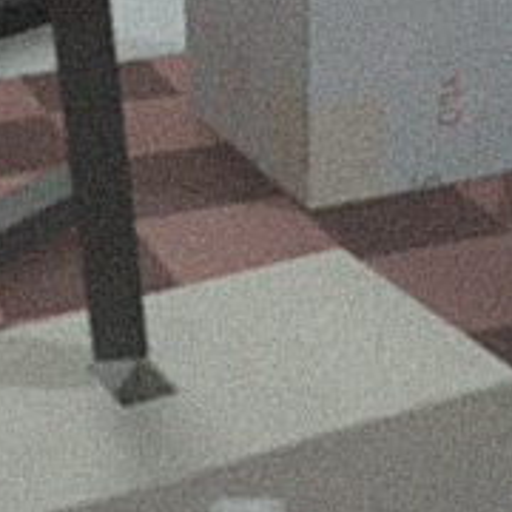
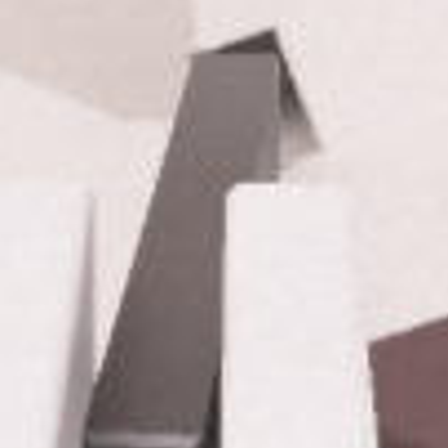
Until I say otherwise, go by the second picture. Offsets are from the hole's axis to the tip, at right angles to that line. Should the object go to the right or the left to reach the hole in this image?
The right

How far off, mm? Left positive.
1.2 mm

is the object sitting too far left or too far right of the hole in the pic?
too far left

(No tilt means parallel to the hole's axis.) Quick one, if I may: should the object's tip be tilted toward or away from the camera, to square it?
Away

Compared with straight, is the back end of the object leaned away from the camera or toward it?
Away from the camera

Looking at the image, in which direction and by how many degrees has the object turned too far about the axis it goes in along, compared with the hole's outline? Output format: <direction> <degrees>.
clockwise 21

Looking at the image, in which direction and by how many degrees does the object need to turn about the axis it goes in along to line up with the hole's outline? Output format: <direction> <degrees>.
counterclockwise 21

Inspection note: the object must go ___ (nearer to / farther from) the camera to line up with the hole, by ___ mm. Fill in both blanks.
Farther from, 0.7 mm

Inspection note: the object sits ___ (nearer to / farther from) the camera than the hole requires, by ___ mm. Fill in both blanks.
Nearer to, 0.7 mm

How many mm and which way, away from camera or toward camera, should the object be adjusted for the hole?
0.7 mm away from the camera.

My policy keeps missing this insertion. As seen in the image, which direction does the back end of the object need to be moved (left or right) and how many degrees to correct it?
Right, 3 degrees

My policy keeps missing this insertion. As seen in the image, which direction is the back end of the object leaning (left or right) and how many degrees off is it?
Left, 3 degrees

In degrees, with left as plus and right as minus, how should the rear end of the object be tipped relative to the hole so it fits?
-3°
